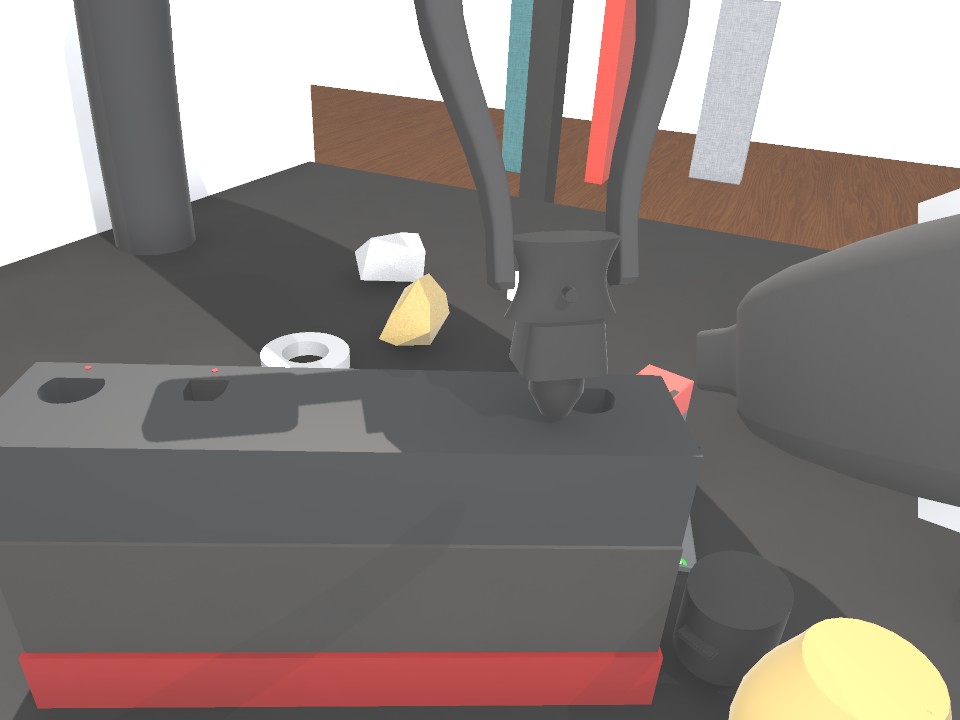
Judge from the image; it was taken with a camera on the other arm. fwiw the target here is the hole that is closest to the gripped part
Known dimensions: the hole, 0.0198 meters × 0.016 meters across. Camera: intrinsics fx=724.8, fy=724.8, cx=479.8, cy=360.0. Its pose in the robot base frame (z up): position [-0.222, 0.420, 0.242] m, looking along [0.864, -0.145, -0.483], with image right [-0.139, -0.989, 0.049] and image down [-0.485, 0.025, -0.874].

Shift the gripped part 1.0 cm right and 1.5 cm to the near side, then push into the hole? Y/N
No. That move goes the wrong way. Tilt the gripped part's top 3 degrees right and 6 degrees to the near side, pivoting on its tip. Roll it 10 degrees clockwise, as seen from its top. Move the gripped part 1.0 cm right and 1.5 cm to the far side. Then guide it straight in.
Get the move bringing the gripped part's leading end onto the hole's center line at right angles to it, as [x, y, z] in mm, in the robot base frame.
[11.5, -14.2, 0.0]
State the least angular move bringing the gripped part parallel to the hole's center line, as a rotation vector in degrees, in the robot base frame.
[1, -6, 0]
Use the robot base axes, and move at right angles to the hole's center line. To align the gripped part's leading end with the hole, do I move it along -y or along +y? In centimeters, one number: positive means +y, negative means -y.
-1.4
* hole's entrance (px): [586, 397]
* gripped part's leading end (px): [554, 411]
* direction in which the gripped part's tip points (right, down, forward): [-0.02, 0.92, 0.39]
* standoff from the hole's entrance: 0.2 cm
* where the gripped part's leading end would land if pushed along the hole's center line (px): [553, 417]
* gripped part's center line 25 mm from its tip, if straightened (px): [562, 343]
